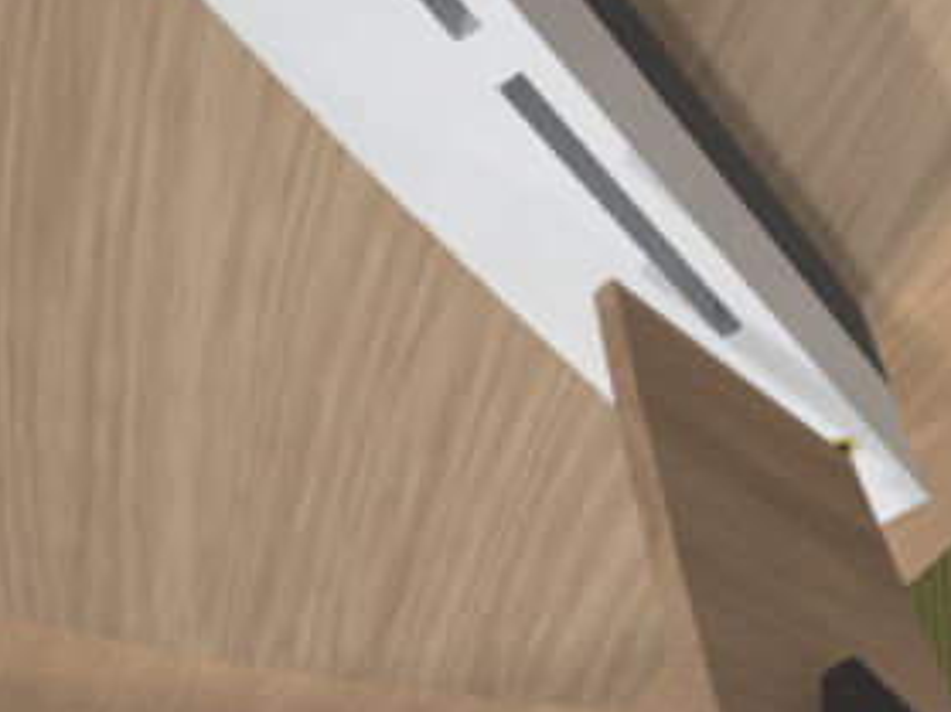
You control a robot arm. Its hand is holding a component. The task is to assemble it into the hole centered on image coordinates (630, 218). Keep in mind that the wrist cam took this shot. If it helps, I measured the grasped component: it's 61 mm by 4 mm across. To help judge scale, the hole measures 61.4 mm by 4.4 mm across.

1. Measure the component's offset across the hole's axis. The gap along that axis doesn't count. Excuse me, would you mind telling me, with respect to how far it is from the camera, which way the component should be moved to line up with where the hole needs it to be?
Nearer the camera
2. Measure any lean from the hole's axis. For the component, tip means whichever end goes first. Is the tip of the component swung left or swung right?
It's swung left.
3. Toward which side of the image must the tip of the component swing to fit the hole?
Right
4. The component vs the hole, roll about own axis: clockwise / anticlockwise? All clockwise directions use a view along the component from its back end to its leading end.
Anticlockwise
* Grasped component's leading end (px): (734, 383)
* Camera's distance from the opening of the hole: 17.3 cm
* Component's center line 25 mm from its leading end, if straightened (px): (763, 504)
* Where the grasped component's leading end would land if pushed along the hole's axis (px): (720, 321)
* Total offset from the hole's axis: 27 mm
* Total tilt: 3°
